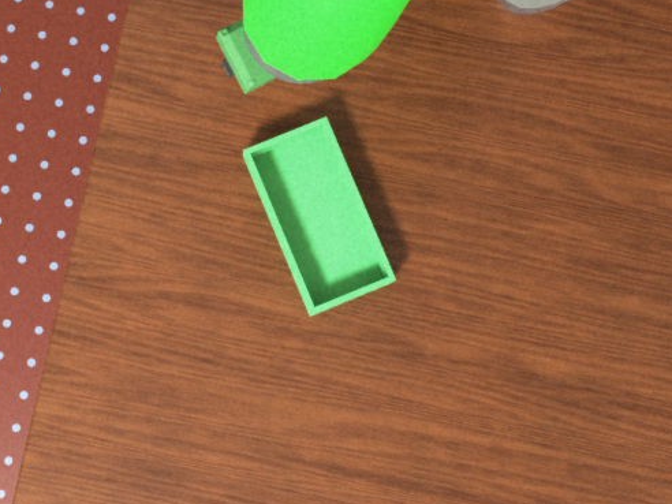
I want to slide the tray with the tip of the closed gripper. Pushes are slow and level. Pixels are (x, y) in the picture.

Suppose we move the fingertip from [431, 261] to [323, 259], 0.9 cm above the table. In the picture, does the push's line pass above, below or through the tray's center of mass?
Below it

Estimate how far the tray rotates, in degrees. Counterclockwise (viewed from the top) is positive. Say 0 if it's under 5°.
-29
